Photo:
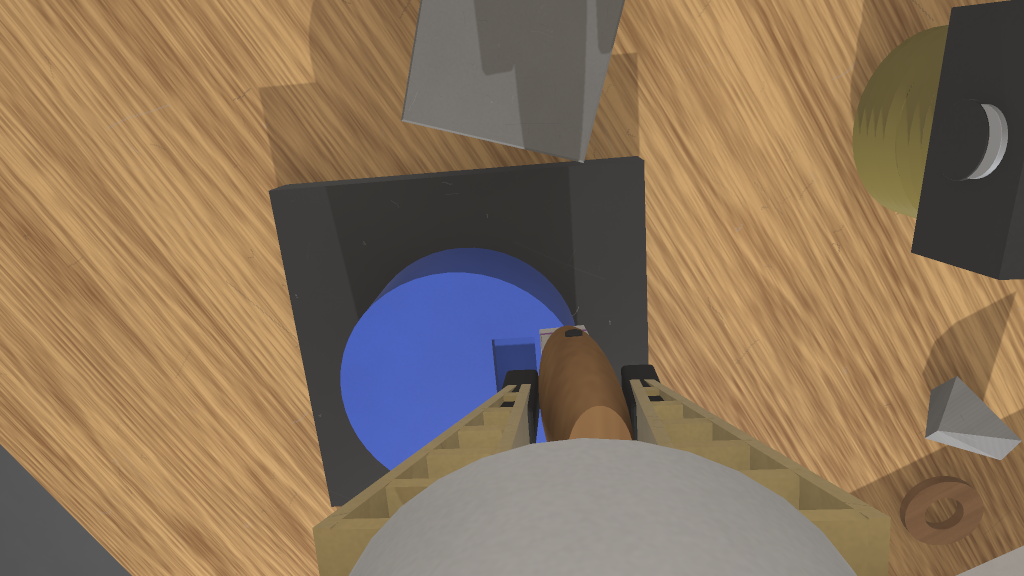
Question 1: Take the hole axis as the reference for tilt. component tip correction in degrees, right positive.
5.7
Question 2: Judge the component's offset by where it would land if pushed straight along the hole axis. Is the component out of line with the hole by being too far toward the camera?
Yes
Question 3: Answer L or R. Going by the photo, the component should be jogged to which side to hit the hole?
L
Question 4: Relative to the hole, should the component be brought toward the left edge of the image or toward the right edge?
It should be brought toward the left edge.
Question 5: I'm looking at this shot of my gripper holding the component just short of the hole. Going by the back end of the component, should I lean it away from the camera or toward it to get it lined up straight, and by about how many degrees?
Away from the camera, 2.2°
